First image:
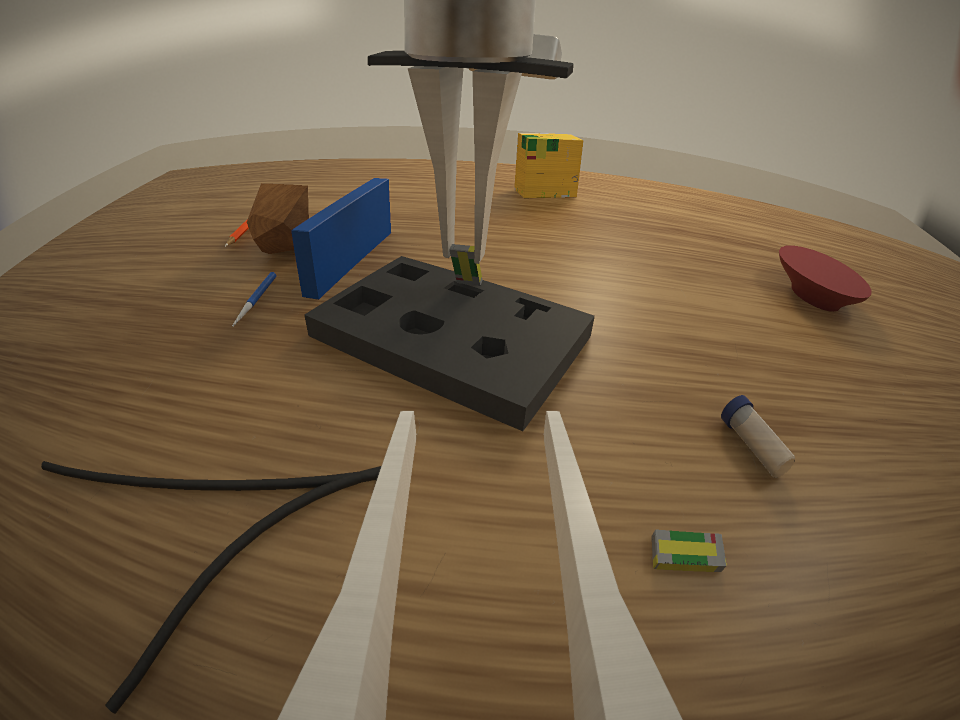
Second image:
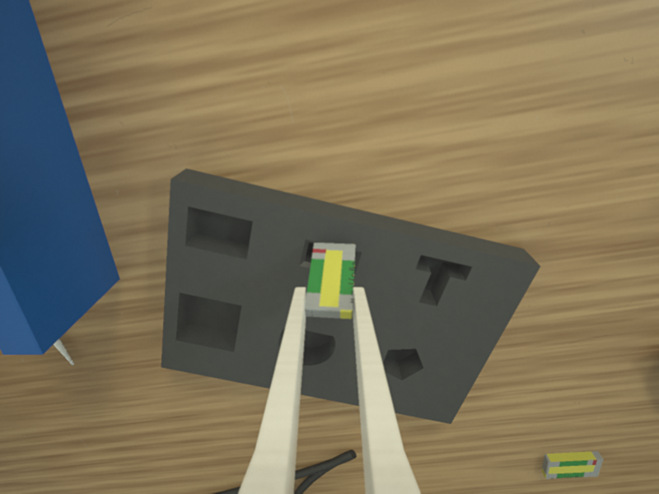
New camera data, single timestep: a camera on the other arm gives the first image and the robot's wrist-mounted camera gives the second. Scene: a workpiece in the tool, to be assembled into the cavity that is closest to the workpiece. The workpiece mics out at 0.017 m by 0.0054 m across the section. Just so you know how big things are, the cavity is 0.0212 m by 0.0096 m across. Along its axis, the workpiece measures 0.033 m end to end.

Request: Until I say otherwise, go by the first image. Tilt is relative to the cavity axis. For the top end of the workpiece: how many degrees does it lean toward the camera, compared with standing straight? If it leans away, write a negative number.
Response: +19°
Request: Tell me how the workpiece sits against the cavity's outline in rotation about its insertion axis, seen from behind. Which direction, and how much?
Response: Counterclockwise, 14 degrees
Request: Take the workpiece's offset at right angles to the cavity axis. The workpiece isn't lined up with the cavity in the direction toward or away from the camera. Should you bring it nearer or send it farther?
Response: Nearer
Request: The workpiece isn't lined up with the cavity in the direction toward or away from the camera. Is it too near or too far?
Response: Too far
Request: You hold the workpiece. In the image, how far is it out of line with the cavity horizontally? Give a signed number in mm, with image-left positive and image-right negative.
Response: -4 mm
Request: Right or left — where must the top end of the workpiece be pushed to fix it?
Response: It must be pushed to the right.
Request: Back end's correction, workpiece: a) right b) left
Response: a
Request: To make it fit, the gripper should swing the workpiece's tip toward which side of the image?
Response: Left
